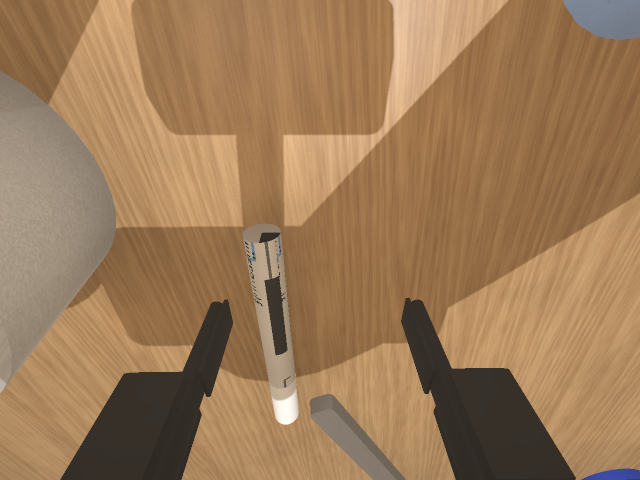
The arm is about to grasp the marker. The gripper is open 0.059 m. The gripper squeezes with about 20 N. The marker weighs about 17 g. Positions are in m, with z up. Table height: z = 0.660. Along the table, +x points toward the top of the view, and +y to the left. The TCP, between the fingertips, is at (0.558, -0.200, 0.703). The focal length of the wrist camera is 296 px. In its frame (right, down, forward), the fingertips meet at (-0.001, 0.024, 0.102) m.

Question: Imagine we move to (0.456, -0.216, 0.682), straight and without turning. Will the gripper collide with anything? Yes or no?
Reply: No

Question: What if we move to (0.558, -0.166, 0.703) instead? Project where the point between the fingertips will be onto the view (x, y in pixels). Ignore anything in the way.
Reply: (218, 311)
